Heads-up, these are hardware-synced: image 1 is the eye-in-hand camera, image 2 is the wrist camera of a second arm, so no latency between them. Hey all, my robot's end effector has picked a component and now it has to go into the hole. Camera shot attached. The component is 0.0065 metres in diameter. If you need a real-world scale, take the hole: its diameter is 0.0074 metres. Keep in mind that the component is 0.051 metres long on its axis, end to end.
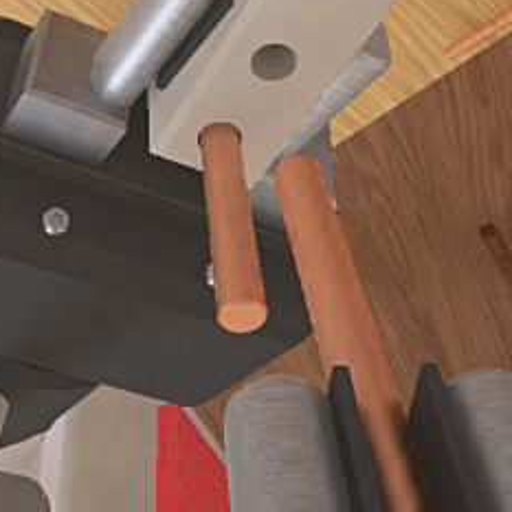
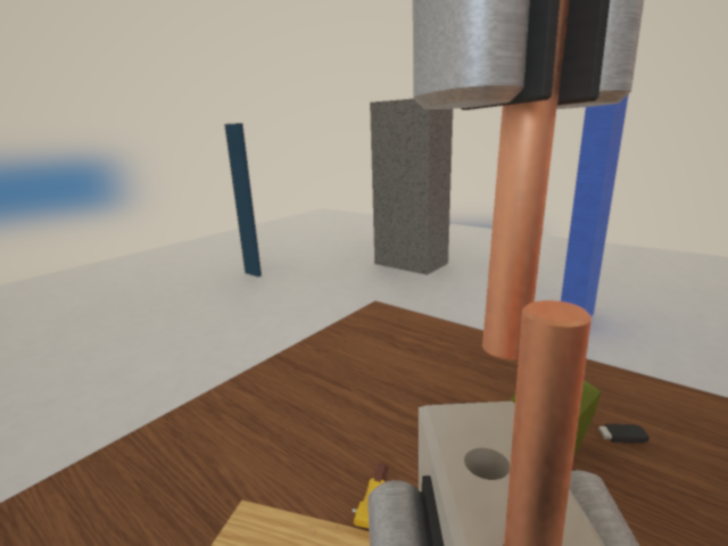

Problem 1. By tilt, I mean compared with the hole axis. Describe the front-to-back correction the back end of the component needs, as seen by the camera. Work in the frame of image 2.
Leaning toward the camera
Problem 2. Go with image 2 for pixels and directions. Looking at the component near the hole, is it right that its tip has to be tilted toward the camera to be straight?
No
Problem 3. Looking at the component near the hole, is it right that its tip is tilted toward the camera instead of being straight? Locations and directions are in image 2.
Yes
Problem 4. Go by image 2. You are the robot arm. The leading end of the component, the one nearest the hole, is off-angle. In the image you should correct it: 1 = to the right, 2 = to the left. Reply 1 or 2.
1
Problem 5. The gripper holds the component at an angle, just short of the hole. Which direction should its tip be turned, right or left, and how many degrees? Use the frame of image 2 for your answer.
Right, 2 degrees
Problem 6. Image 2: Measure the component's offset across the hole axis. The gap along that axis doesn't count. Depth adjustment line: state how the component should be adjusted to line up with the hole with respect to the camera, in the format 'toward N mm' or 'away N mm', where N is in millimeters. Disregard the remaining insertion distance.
away 1.4 mm
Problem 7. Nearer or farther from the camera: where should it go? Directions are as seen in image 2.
farther
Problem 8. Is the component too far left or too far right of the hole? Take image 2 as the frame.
right
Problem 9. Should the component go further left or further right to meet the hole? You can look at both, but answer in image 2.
left
